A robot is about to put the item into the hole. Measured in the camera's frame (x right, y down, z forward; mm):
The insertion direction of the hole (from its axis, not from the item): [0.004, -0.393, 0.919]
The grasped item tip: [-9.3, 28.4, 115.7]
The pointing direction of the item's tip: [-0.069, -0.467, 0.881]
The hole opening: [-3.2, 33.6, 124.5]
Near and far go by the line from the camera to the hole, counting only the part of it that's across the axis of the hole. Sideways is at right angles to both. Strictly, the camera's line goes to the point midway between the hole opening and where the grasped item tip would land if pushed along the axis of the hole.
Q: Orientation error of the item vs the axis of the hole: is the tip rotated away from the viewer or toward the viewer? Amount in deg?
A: toward, 4°
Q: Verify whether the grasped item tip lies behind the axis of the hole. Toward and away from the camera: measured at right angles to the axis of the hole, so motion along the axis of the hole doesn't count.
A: no
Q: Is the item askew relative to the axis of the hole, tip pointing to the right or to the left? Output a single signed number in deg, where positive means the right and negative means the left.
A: -5
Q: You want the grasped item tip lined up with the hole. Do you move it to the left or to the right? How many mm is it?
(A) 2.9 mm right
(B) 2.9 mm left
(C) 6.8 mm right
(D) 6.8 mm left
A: C
